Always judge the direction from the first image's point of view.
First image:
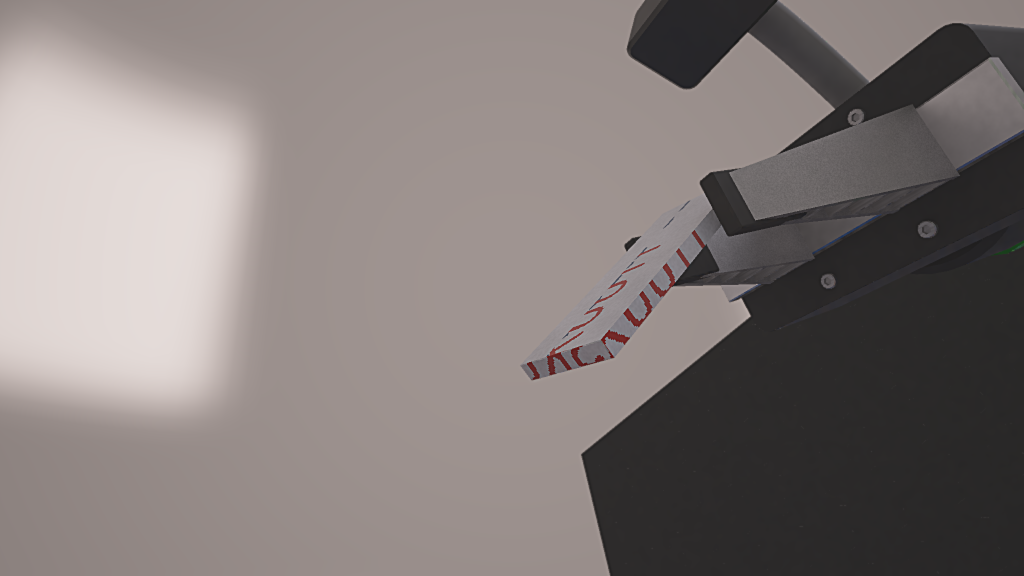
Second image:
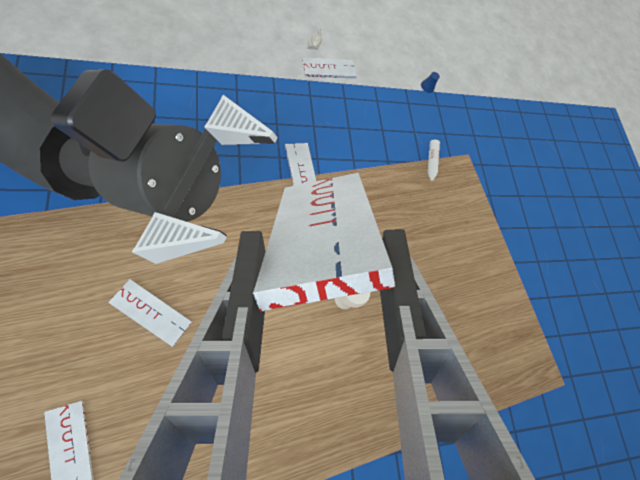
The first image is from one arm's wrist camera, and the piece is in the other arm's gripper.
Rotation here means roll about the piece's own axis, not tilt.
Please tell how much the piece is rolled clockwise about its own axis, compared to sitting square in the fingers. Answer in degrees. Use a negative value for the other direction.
11.2
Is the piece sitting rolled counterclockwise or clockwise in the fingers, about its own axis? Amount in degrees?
clockwise, 11.2°
